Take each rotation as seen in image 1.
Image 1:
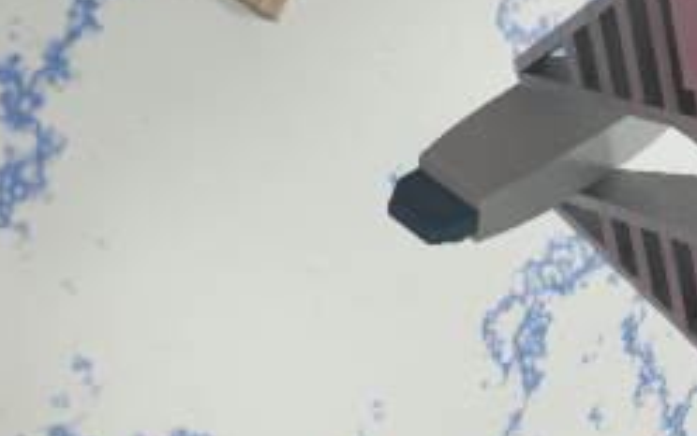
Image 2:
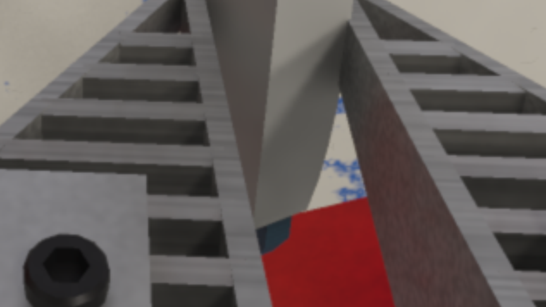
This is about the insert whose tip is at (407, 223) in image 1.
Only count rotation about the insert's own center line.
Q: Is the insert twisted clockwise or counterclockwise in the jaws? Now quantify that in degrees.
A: 26° clockwise
